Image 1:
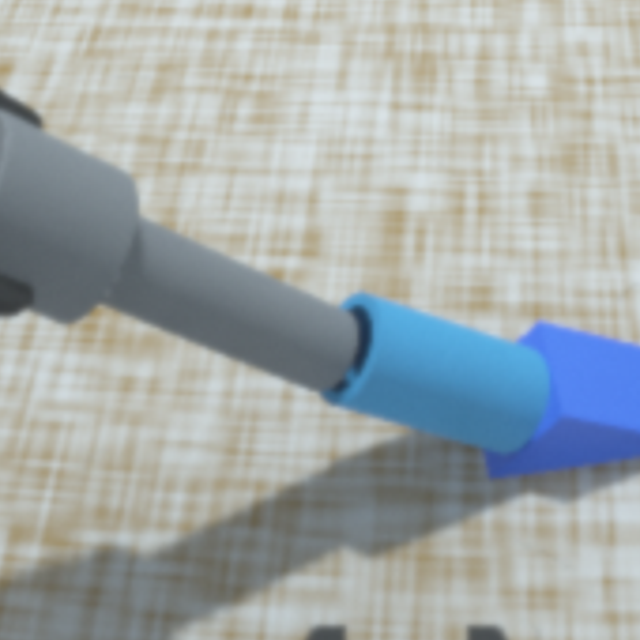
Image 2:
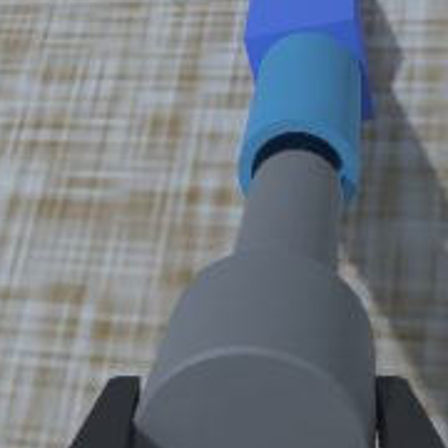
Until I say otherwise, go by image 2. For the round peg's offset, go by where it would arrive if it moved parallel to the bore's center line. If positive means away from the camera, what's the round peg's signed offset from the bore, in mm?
+2.3 mm
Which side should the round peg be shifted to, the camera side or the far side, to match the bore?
The camera side, 2.3 mm.
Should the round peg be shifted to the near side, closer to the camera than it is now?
Yes
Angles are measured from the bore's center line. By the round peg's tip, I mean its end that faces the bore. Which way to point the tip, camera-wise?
Toward the camera.
